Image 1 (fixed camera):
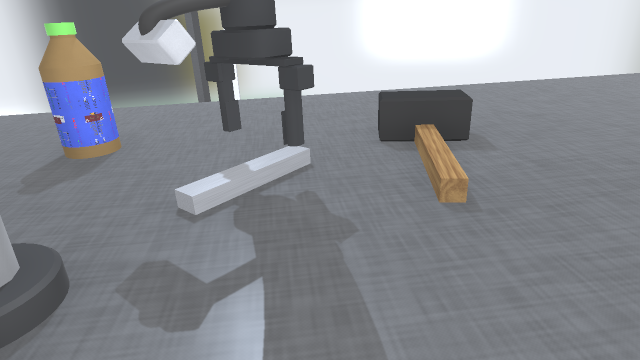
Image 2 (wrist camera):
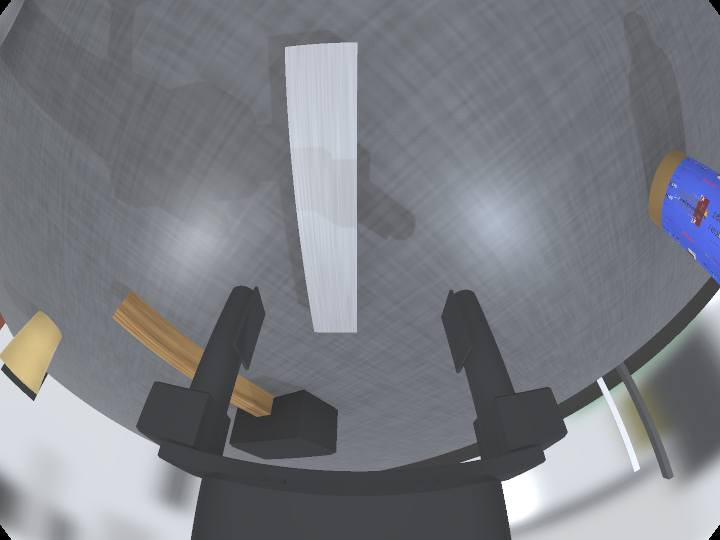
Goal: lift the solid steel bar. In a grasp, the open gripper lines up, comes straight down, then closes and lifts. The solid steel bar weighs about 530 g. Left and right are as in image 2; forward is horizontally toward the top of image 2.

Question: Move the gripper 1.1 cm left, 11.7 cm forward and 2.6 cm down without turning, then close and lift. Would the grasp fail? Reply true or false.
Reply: true

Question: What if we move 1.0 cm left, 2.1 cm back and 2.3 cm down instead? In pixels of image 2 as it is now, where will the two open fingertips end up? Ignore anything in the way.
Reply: [264, 298] and [411, 301]

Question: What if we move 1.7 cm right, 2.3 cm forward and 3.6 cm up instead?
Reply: [267, 329] and [527, 326]

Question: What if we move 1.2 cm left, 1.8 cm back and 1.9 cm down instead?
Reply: [258, 300] and [409, 304]
